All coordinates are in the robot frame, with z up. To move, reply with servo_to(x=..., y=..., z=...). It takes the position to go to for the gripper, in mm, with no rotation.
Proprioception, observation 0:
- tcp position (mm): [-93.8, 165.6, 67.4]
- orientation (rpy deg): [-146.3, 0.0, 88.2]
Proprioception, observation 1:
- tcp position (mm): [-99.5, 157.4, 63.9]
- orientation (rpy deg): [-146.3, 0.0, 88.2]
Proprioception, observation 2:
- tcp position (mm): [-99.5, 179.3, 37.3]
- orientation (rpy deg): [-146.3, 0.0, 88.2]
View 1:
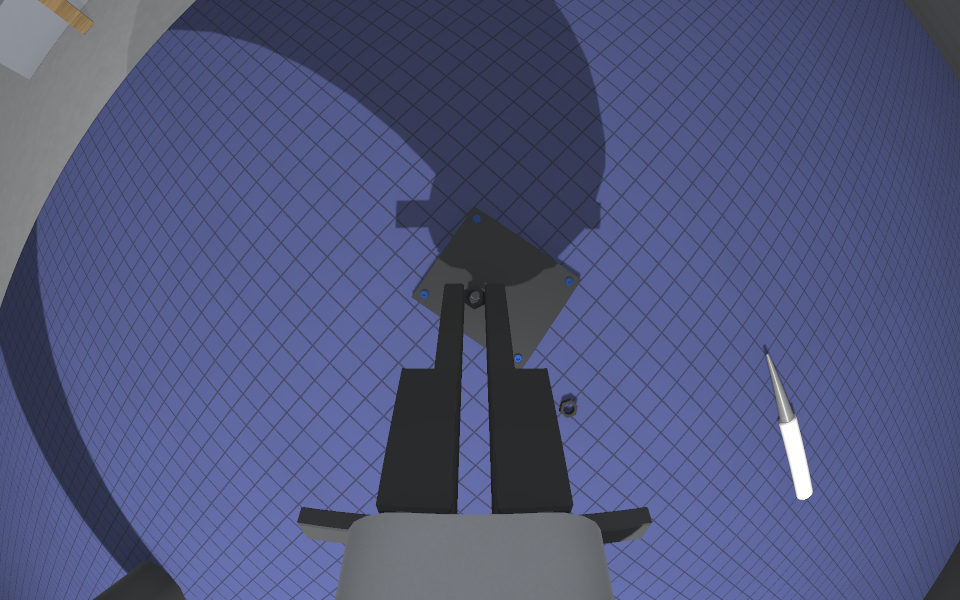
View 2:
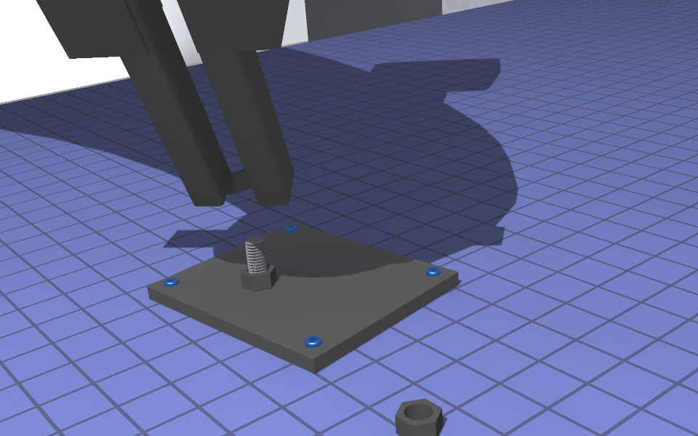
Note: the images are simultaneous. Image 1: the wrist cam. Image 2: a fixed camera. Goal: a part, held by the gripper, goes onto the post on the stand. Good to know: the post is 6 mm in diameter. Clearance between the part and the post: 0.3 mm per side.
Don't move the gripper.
servo_to(x=-99.5, y=179.3, z=37.3)
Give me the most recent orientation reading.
[-146.3, 0.0, 88.2]
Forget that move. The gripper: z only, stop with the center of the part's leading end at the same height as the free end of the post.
servo_to(x=-99.5, y=179.3, z=19.7)
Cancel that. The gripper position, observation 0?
[-93.8, 165.6, 67.4]
